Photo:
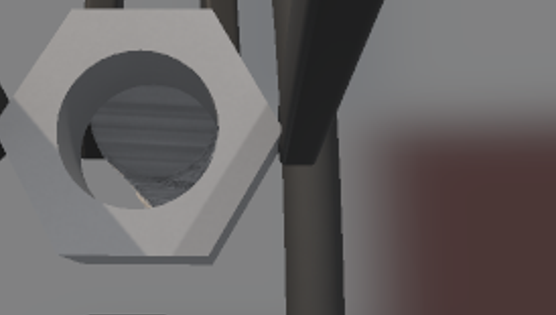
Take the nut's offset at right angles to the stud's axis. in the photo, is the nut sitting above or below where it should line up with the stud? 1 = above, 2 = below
2
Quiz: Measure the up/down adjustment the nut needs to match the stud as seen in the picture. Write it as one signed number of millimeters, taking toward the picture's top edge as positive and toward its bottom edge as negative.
+7 mm
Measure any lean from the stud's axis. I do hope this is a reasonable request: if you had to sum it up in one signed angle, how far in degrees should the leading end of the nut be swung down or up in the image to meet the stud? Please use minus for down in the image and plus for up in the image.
+2°
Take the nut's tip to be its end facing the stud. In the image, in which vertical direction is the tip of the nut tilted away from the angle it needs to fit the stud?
Down
